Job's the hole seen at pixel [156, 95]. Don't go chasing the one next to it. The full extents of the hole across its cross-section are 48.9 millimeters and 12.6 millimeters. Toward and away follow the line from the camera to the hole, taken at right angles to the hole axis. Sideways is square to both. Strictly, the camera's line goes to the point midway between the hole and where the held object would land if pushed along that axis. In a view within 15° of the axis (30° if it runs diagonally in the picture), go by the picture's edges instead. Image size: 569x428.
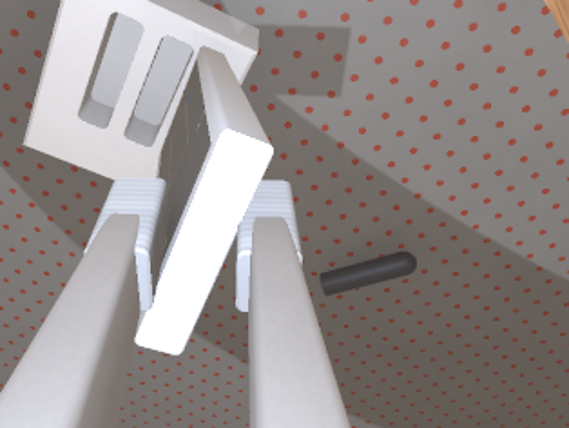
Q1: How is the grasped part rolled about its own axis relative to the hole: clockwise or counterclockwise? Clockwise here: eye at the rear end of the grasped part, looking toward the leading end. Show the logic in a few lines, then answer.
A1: Across its leading end, its midline runs from (178, 102) to (203, 111)
Matched to the hole, that would run from (179, 101) to (202, 111)
So it's rolled about 2° counterclockwise
So: Counterclockwise
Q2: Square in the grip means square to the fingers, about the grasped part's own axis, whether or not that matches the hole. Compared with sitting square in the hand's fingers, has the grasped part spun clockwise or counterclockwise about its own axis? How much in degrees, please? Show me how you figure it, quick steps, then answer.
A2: Across its leading end, its midline runs from (178, 102) to (203, 111)
Square in the fingers, that would run from (178, 107) to (203, 106)
So it's rolled about 22° clockwise
So: Clockwise, 22°
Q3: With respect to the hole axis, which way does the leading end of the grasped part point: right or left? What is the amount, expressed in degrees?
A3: Left, 3°
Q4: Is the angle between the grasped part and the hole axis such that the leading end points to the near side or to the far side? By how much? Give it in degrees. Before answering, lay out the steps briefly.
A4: Leading end at (191, 106)
50 mm back along its center line: (193, 148)
If it were straight, that would be at (170, 185)
The difference has a component of 38.5 px to the near side
At about 2.79 px/mm, that's 38.5 / 2.79 = 13.8 mm
Its rear end leans asin(13.8 / 50) = 16° that way, so its leading end points to the far side
So: Far side, 16°
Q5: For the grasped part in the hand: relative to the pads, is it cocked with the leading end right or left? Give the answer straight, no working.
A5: Left
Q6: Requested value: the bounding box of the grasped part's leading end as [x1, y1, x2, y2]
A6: [158, 44, 226, 164]
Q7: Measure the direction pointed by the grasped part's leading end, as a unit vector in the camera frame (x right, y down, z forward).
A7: [-0.10, -0.35, 0.93]
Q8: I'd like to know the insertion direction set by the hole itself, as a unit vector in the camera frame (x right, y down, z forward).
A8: [0.05, -0.57, 0.82]
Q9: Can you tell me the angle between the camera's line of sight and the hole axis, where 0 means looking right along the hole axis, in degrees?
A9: 29°
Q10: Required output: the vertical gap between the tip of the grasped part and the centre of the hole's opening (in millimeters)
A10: 6.6 mm
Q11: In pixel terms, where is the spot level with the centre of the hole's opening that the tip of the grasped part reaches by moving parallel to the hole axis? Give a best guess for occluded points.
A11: (193, 99)
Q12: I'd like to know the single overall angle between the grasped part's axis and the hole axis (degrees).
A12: 16°
